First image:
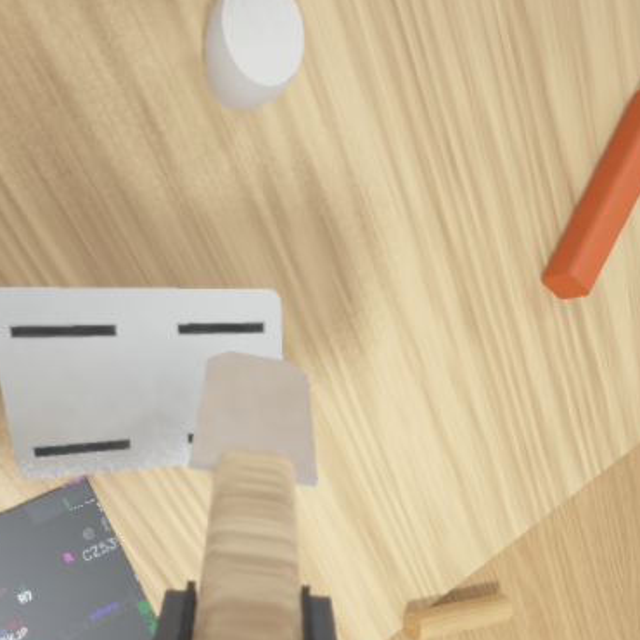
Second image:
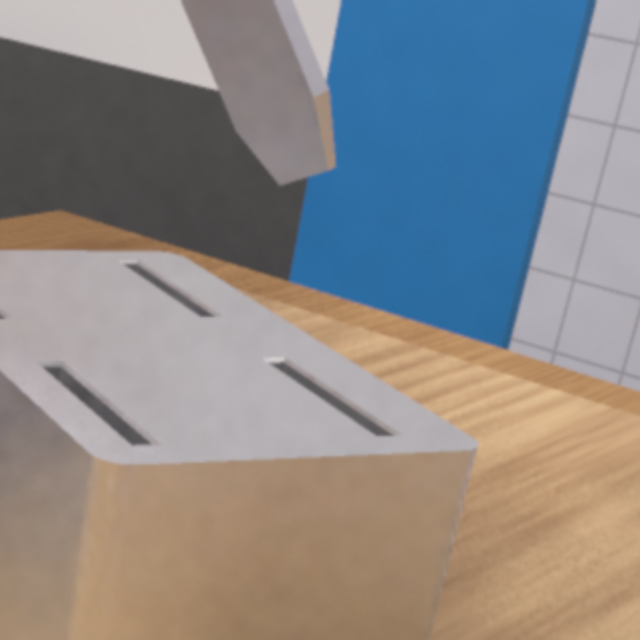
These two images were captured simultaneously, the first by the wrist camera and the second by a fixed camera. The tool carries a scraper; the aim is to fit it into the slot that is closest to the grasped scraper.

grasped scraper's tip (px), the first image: (258, 357)
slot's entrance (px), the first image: (222, 328)
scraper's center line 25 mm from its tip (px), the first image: (256, 401)
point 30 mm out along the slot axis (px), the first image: (258, 318)
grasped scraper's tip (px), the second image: (306, 176)
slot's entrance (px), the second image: (328, 394)
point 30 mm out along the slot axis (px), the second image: (377, 154)
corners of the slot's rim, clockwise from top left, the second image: (265, 359), (284, 358), (397, 434), (377, 434)
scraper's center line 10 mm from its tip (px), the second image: (272, 95)
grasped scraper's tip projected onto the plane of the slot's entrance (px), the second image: (265, 398)
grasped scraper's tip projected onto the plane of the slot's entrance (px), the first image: (227, 360)
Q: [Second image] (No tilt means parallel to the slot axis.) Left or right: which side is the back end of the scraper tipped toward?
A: Left
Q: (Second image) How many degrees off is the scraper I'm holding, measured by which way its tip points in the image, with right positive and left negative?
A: 34°
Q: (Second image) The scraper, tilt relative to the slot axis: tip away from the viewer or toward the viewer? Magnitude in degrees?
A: toward, 6°
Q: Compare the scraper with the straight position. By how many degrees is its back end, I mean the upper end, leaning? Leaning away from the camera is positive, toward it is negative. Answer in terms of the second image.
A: +6°
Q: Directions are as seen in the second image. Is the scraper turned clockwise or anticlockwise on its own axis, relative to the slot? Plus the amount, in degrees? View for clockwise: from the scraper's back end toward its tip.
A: clockwise, 7°
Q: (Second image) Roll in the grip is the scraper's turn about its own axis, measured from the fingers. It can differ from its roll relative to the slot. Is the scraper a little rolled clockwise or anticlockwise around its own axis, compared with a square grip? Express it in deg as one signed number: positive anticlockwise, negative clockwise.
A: -7
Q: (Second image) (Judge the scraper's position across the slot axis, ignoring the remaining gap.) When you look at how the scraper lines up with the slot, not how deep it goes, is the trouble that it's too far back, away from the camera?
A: No
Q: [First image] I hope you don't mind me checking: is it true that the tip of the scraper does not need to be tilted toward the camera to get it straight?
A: No
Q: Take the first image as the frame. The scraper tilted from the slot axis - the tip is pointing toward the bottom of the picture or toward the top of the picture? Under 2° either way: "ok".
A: up
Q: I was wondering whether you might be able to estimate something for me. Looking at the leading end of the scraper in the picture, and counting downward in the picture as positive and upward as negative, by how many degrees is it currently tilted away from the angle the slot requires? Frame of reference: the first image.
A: -22°
